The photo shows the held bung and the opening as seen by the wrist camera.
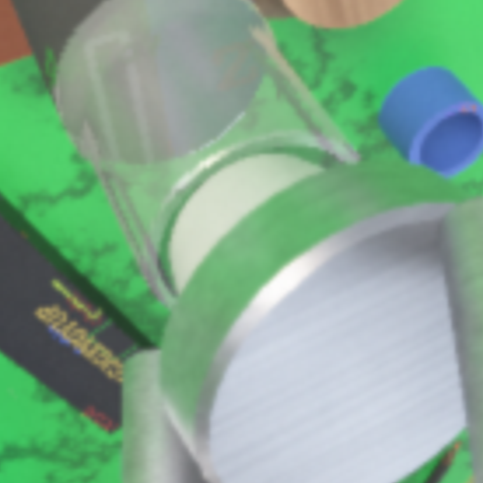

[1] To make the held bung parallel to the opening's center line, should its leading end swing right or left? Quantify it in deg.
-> 7° right
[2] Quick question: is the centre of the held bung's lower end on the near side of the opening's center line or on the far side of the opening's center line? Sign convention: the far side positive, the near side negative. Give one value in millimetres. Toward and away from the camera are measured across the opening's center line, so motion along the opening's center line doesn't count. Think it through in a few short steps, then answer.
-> Leading end at [252, 233], opening at [261, 234]
Gap along the axis ≈ 5.4 mm
Pushed straight in, it lands at [235, 203]
Its miss has a component of 40.0 px to the near side
Scale that way ≈ 5.52 px/mm
Offset = 40.0 / 5.52 = 7.2 mm
Final answer: -7.2
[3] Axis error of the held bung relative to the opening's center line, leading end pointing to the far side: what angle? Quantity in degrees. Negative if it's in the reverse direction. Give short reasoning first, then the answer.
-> Leading end at [252, 233]
20 mm back along its center line: [343, 338]
If it were straight, that would be at [330, 364]
The difference has a component of 13.2 px to the near side
At about 5.27 px/mm, that's 13.2 / 5.27 = 2.5 mm
Its rear end leans asin(2.5 / 20) = 7° that way, so its leading end points to the far side
Final answer: 7
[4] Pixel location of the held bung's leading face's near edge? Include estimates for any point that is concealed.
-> [215, 173]
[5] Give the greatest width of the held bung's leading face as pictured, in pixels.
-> 178
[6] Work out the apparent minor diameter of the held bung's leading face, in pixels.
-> 131
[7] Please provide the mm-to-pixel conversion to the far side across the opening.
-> 5.3
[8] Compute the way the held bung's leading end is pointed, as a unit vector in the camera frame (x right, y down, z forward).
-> [-0.48, -0.60, 0.64]
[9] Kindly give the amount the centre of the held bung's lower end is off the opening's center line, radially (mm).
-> 7.3
